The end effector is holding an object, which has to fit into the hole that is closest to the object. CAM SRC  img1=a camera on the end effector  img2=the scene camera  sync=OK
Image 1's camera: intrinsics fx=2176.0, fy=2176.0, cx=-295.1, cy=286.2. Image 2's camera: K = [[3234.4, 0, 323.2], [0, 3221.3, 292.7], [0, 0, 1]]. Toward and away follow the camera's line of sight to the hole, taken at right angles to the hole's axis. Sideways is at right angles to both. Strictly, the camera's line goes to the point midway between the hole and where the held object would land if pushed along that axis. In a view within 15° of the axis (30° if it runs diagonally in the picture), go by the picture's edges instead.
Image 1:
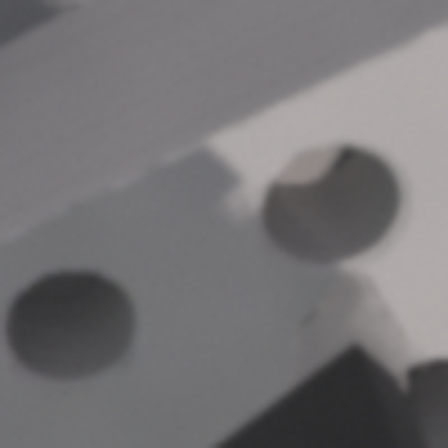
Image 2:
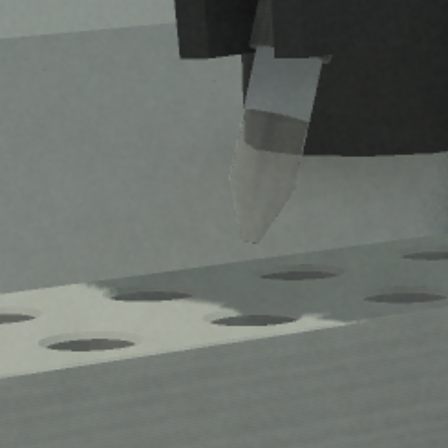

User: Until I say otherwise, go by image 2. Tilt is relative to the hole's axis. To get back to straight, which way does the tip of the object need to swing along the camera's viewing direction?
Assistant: Away from the camera

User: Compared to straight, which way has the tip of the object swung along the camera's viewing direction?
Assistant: Toward the camera

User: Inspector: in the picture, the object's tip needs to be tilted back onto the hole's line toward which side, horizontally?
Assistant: Right

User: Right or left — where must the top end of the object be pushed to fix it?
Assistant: It must be pushed to the left.

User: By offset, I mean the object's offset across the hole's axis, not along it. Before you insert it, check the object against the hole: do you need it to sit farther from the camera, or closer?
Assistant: Closer

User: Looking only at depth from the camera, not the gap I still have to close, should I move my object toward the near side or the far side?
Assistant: Toward the near side.

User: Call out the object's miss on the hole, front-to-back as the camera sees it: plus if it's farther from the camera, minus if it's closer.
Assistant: +1.1 mm
